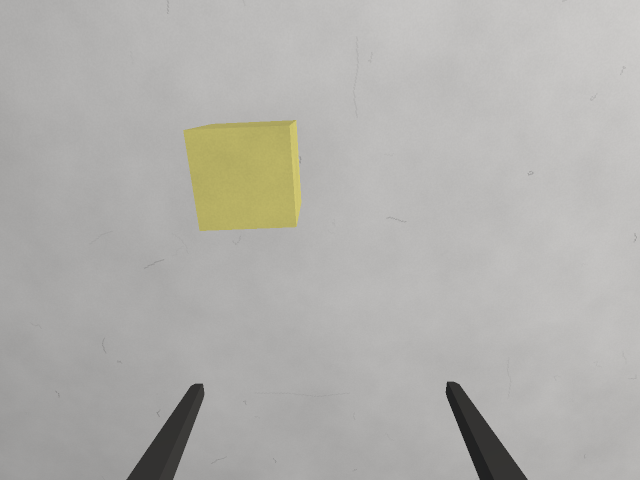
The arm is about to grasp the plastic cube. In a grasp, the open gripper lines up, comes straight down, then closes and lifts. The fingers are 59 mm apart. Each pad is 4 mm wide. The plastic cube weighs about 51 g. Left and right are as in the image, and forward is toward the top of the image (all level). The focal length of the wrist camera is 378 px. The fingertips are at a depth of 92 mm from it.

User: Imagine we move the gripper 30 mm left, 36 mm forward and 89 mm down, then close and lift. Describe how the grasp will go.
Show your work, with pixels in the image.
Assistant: Open fingertips: (185, 174) and (322, 173)
Their height above the table: 17 mm
Way in: clear.
The fingers overlap it by 22 mm from their tips.
Width at the pads: 37 mm
Once gripped, the pads press on it head-on.
Weight: about 51 g
Center of mass: (251, 171), 2 mm horizontally from the middle of where it's gripped
The pads can hold that.
Answer: It's held firmly, and lifts cleanly.

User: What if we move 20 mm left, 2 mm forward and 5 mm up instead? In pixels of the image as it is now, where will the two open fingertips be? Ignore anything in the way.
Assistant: (108, 395) and (365, 393)

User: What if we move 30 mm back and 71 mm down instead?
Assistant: (257, 329) and (389, 328)

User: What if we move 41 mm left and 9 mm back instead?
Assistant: (43, 416) and (277, 415)

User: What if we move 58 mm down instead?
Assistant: (247, 281) and (399, 280)

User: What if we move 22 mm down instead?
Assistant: (225, 336) and (423, 334)

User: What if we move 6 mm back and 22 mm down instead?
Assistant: (227, 353) and (421, 352)

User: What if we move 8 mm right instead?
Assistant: (237, 388) and (480, 387)

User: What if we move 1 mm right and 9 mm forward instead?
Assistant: (205, 359) and (456, 357)
